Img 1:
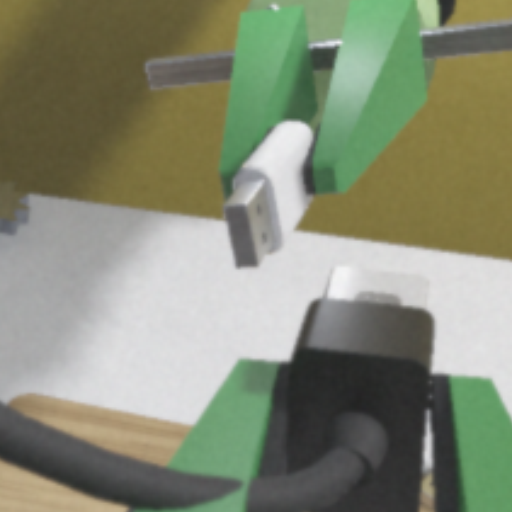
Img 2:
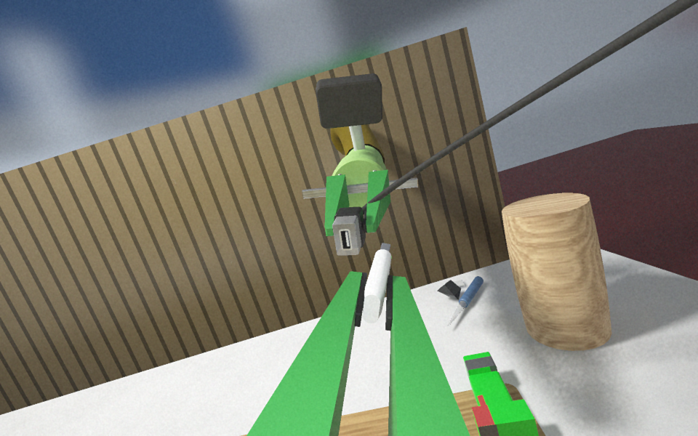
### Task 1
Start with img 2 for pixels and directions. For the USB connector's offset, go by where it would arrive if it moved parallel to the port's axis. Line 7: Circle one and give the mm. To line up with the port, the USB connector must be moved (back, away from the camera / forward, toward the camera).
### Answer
Back, away from the camera, 11 mm
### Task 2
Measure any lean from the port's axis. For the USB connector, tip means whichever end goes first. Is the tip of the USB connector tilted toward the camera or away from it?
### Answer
toward
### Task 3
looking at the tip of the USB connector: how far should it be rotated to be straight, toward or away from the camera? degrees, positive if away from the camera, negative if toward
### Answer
+2°
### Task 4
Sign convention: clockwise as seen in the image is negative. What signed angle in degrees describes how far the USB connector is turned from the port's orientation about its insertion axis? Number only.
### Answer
-12
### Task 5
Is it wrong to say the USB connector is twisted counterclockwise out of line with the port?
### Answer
Yes
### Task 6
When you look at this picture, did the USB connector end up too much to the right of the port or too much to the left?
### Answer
right
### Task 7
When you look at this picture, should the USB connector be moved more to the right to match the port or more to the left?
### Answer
left
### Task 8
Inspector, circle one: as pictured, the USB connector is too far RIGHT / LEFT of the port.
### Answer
Right
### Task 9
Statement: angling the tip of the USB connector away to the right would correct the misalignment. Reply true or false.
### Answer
false
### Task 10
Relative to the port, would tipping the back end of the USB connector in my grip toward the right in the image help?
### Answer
Yes
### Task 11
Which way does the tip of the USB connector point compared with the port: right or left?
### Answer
Right
